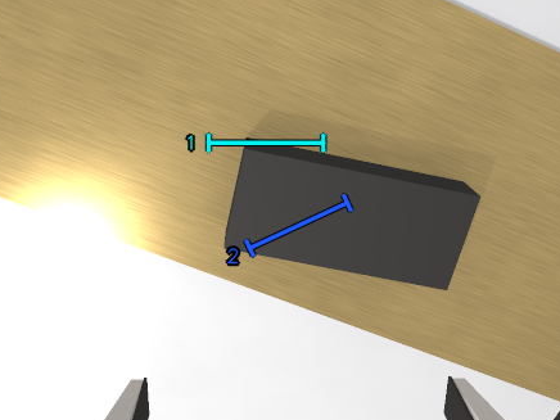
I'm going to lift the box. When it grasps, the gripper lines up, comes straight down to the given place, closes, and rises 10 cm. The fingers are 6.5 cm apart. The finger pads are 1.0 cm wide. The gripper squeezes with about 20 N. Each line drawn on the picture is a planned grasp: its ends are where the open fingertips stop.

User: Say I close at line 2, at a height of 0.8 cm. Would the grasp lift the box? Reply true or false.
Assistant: false
